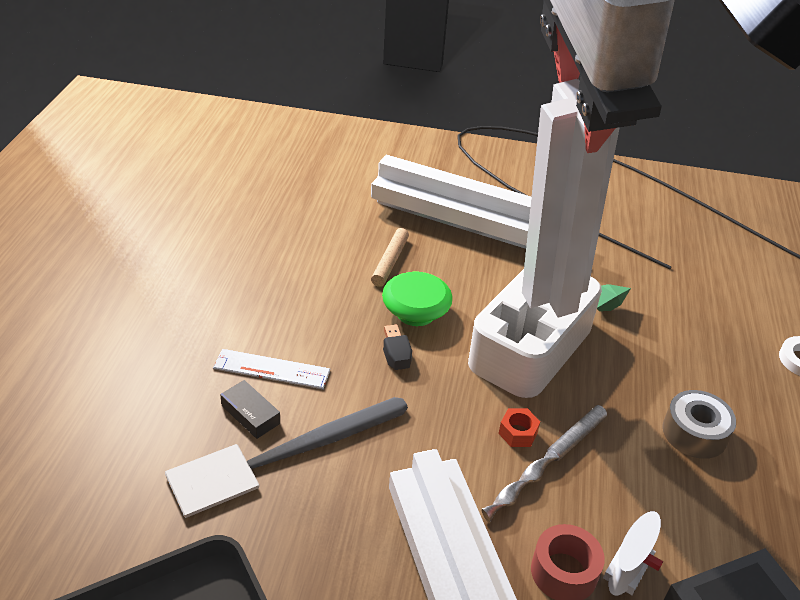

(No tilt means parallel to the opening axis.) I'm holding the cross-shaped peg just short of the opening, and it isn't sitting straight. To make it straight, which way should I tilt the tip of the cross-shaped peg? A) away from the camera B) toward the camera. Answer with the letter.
B
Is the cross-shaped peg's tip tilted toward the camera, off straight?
No.
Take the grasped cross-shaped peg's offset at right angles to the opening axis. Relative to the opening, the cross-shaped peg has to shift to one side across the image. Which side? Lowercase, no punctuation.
left
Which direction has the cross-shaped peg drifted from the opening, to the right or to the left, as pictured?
It has drifted to the right.
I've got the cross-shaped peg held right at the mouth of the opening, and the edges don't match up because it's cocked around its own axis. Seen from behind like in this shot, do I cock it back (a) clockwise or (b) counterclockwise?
b
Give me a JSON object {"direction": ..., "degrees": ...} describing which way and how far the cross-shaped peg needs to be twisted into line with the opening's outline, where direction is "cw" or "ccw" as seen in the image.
{"direction": "ccw", "degrees": 36}
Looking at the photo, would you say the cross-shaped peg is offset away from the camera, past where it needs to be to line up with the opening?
Yes
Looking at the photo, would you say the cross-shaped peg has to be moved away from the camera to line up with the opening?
No
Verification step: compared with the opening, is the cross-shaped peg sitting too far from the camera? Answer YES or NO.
YES
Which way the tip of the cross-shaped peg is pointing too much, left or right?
It points too much to the right.
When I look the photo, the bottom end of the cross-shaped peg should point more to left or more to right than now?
left
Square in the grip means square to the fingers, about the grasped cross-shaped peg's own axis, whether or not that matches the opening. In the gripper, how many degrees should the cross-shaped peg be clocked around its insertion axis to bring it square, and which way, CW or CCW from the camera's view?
9° CW
